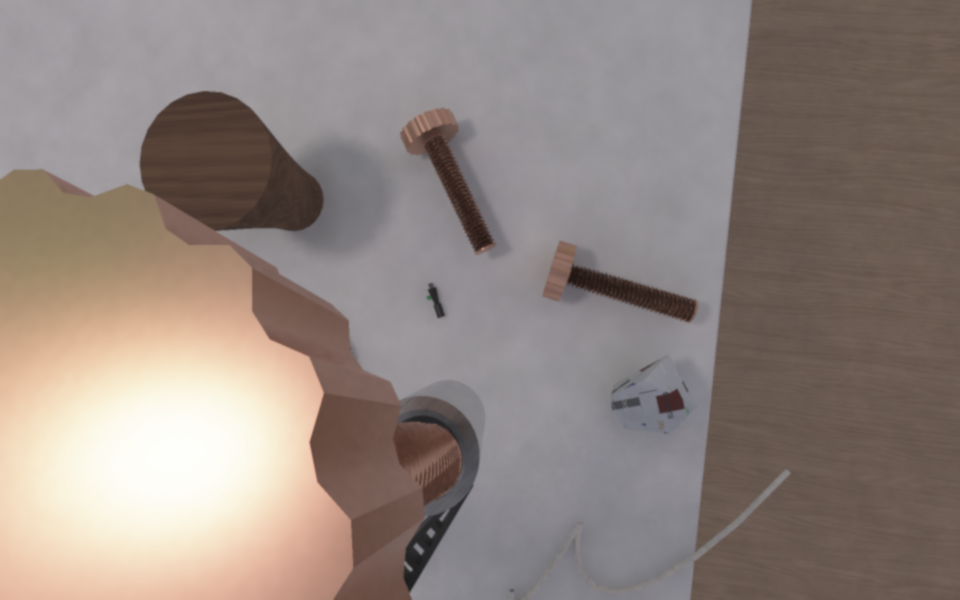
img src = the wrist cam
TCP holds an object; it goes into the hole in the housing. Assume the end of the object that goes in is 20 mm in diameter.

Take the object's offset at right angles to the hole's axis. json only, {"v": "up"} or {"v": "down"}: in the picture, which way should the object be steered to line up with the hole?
{"v": "up"}

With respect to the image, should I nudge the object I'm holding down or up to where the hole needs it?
up

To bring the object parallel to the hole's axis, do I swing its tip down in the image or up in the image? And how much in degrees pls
up, 8°

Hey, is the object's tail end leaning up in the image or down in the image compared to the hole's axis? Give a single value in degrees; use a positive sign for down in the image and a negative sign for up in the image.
-8

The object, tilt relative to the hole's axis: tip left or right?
right

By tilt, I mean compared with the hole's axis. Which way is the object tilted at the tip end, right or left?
Right
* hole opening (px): [421, 455]
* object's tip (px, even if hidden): [427, 460]
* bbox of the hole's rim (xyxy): [383, 416, 459, 494]
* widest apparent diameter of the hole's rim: 79 px
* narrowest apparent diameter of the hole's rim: 76 px
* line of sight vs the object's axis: 13°
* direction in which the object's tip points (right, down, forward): [0.13, 0.24, 0.96]

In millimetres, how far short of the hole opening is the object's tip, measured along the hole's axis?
Unclear from nearly end-on: probably 0 to 9 mm. A look from the side would help.
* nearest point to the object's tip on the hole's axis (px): [419, 458]
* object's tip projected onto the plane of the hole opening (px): [428, 458]
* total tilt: 10°
